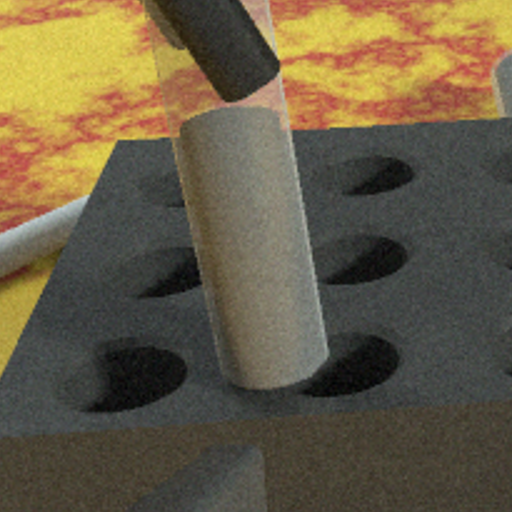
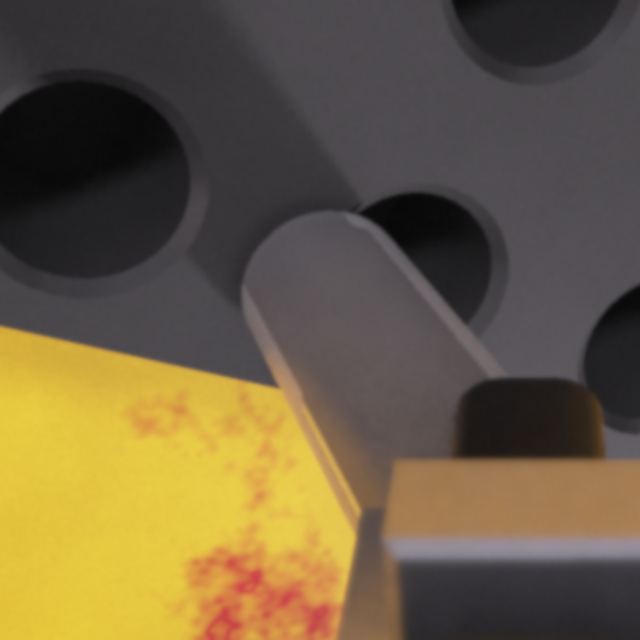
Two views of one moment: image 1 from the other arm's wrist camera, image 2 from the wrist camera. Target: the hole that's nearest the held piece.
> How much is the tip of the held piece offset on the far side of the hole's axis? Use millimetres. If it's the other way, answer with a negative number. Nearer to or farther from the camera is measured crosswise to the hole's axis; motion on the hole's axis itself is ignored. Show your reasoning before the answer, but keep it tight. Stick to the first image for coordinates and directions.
The first image: leading end at (275, 363), hole at (339, 357)
The second image: leading end at (323, 288), hole at (412, 282)
Let g be the gap along the axis, d the offset away from the first image's camera, and s the offset to the right in the first image
s ≈ -13.9 mm
In the first image it looks 1.0 mm out along the axis: 0.84 g + 0.54 d + 0.01 s = 1.0
In the second image it looks -7.0 mm out along the axis: 0.5 g - 0.59 d + 0.63 s = -7.0
Solving: g = 2.1 mm, d = -1.2 mm
=> -1.2

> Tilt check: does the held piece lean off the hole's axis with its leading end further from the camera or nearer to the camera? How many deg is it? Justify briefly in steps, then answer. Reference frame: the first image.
If it were straight, the held piece would be seen about 57° from end-on
It's seen about 59° from end-on
Its back end leans 59 - 57 = 2° further from the camera, so its leading end points nearer to the camera
=> nearer, 2°

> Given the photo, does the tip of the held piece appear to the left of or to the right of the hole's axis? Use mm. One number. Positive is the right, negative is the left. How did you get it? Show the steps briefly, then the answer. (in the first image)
Leading end at (275, 363), hole at (339, 357)
Gap along the axis ≈ 2.2 mm
Pushed straight in, it lands at (276, 371)
Its miss has a component of 63.6 px to the left
Scale that way ≈ 4.56 px/mm
Offset = 63.6 / 4.56 = 13.9 mm
=> -13.9

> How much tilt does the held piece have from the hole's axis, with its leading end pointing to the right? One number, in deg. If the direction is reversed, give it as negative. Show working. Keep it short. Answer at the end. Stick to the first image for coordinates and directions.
Leading end at (275, 363)
50 mm back along its center line: (236, 158)
If it were straight, that would be at (239, 161)
The difference has a component of 3.1 px to the left
At about 5.02 px/mm, that's 3.1 / 5.02 = 0.6 mm
Its back end leans asin(0.6 / 50) = 1° that way, so its leading end points to the right
=> 1
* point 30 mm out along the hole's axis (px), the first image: (321, 242)
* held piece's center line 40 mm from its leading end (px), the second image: (409, 416)
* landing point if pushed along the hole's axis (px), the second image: (319, 282)
